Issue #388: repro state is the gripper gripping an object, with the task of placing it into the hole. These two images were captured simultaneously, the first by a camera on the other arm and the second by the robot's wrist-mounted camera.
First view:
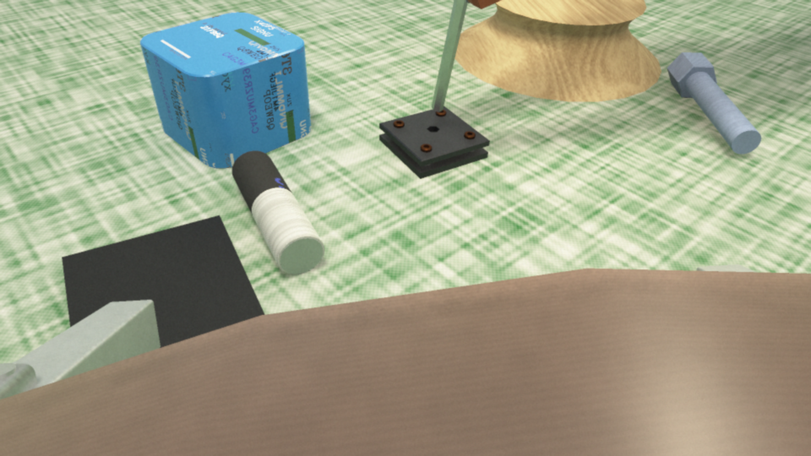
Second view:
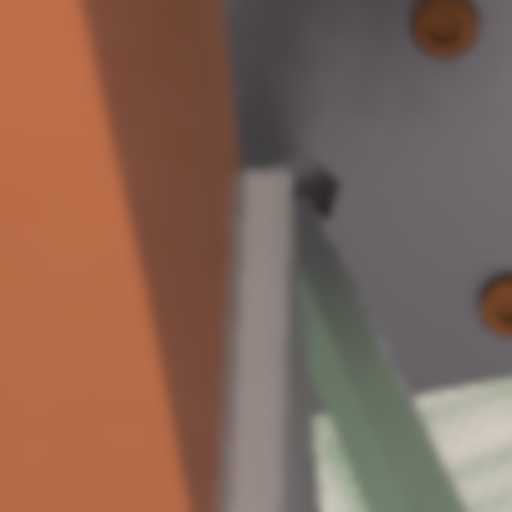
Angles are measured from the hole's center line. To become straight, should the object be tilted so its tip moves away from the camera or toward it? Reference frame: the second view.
It should be tilted so its tip moves toward the camera.
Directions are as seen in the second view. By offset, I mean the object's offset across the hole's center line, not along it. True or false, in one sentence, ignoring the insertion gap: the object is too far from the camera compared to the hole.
False, it is not too far from the camera.
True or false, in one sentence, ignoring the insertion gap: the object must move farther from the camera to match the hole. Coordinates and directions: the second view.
True, it must move farther from the camera.
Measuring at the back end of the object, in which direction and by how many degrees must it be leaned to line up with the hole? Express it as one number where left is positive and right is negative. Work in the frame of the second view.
+11.0°
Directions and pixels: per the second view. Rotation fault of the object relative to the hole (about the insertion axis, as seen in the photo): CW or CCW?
CW
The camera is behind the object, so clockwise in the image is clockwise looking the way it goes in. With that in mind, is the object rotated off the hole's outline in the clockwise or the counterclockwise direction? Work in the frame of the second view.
It's rotated off in the clockwise direction.
